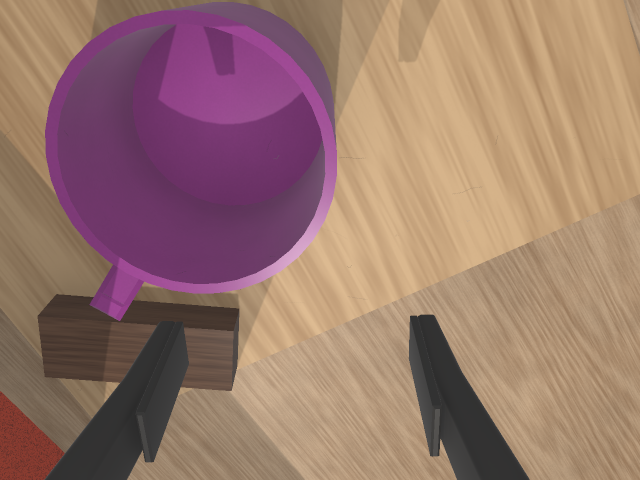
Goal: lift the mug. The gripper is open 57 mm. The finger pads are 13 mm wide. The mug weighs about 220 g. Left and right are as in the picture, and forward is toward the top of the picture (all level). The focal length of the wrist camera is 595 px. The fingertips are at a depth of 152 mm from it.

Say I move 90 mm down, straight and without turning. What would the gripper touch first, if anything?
The mug

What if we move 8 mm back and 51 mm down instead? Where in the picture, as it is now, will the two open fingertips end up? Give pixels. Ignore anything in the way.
(221, 279) and (388, 274)
